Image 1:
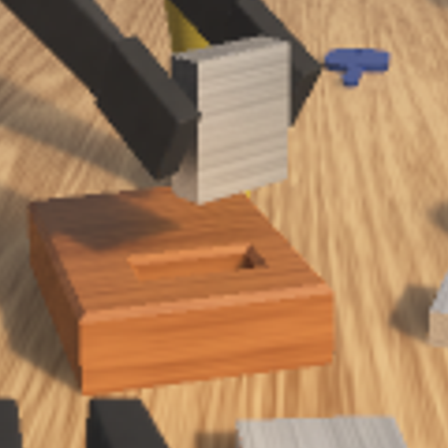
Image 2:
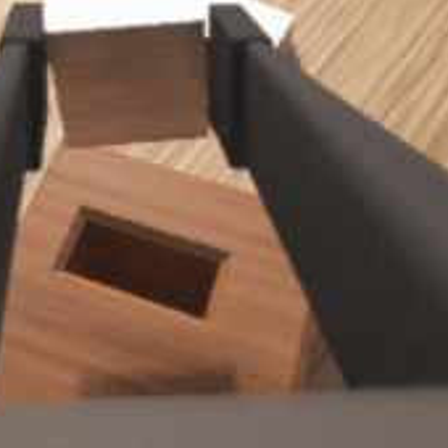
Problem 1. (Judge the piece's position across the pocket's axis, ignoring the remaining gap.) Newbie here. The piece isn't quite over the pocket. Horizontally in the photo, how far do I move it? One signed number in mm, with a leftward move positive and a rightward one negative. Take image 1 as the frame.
+8 mm

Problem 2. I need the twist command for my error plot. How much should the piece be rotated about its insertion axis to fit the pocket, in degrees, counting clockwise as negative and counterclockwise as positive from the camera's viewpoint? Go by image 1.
-23°

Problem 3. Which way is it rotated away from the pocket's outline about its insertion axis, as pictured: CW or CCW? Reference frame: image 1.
CCW

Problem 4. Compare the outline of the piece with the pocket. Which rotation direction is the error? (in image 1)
Counterclockwise

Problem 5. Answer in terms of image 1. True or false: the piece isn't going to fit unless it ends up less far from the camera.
False

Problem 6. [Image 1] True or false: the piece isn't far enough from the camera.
True

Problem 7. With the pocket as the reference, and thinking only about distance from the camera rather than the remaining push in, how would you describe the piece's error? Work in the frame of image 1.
Closer to the camera than the target
